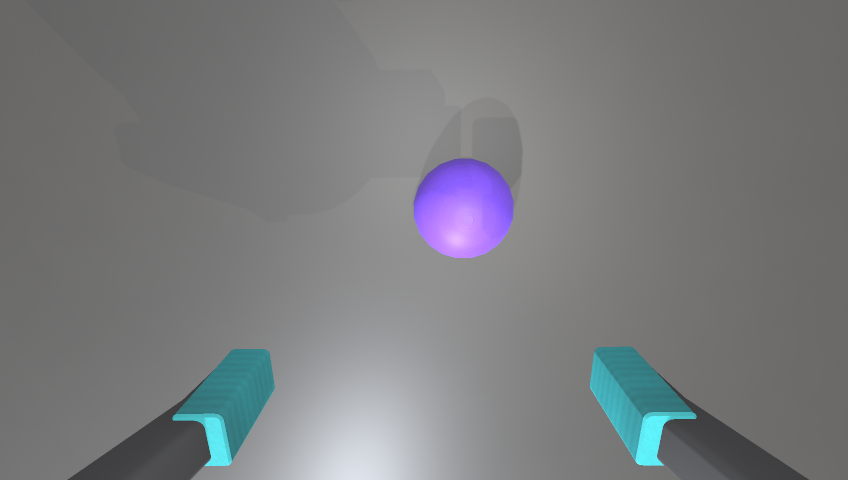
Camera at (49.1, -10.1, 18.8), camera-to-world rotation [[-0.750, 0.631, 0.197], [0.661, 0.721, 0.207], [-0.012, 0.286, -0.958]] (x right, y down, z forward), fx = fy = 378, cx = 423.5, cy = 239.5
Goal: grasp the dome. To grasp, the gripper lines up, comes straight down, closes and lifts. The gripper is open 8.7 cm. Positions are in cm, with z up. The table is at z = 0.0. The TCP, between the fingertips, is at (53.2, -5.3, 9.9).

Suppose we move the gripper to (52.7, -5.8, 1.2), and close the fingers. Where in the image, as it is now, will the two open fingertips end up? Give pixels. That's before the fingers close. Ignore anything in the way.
(342, 249) and (520, 247)

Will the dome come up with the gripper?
No
